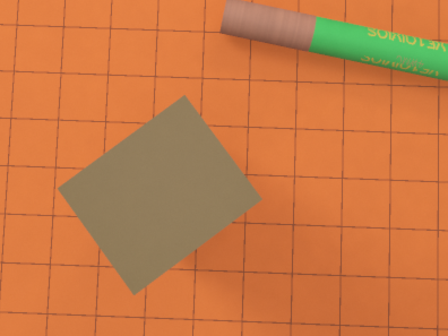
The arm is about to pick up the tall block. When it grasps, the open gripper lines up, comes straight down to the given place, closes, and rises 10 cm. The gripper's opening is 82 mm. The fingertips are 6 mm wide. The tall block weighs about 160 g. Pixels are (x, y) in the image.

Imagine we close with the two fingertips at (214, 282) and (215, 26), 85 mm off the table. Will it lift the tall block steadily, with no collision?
No
